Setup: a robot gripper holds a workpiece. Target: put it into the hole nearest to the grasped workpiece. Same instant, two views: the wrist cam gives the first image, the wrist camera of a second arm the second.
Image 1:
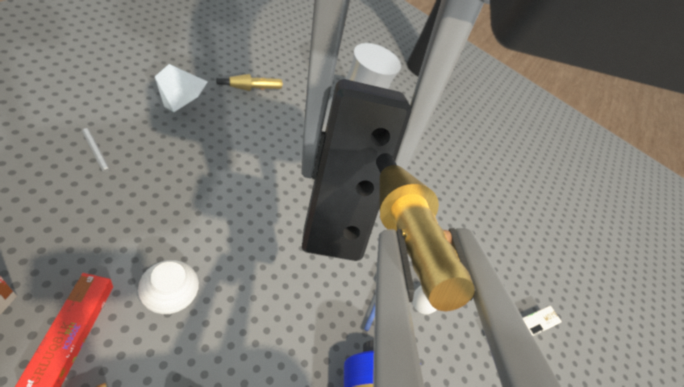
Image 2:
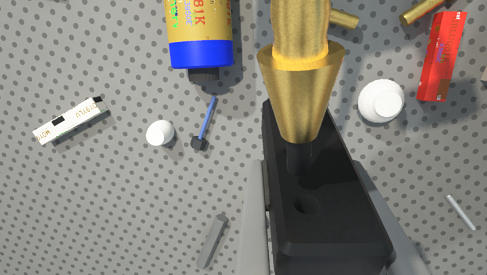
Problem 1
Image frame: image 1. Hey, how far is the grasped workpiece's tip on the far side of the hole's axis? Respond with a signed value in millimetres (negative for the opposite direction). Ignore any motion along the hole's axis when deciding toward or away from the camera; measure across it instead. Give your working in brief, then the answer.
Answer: Image 1: tip at (384, 160), hole at (380, 137)
Image 2: tip at (298, 168), hole at (306, 203)
Let g be the gap along the axis, d the offset away from image 1's camera, and s the offset to the right in image 1
s ≈ -0.9 mm
In image 1 it looks 10.1 mm out along the axis: 0.39 g + 0.92 d + 0.01 s = 10.1
In image 2 it looks 10.1 mm out along the axis: 0.66 g + 0.5 d - 0.56 s = 10.1
Solving: g = 9.2 mm, d = 7.1 mm
=> 7.1
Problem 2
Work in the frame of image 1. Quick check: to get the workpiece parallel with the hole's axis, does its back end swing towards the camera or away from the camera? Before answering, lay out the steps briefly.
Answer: If it were straight, the workpiece would be seen about 26° from end-on
It's seen about 30° from end-on
Its back end leans 30 - 26 = 4° away from the camera, so its tip points towards the camera
=> Towards
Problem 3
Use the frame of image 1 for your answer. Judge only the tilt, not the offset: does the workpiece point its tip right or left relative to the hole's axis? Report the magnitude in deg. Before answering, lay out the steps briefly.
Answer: Tip at (384, 160)
50 mm back along its center line: (419, 231)
If it were straight, that would be at (402, 229)
The difference has a component of 16.7 px right
At about 3.22 px/mm, that's 16.7 / 3.22 = 5.2 mm
Its back end leans asin(5.2 / 50) = 6° that way, so its tip points left
=> 6° left
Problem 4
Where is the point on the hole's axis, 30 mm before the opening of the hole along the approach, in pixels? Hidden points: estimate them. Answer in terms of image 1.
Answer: (388, 167)
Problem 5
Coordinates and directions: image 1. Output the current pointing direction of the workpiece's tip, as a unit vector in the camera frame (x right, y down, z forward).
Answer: [-0.13, -0.51, 0.85]
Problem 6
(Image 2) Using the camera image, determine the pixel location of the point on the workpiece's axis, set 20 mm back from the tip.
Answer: (299, 116)
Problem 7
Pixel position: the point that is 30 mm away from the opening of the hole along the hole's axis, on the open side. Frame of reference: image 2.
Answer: (322, 126)
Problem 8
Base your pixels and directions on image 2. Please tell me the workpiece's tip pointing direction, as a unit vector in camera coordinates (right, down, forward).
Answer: [0.11, 0.79, 0.60]
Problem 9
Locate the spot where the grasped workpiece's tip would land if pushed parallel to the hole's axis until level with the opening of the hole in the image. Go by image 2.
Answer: (295, 188)
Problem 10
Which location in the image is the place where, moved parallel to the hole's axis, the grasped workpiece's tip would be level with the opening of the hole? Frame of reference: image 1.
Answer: (382, 151)
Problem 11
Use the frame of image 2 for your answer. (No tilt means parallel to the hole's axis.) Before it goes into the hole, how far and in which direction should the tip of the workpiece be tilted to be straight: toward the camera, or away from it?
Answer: 2° toward the camera
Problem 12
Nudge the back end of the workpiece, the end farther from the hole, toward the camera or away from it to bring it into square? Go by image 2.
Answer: Away from it
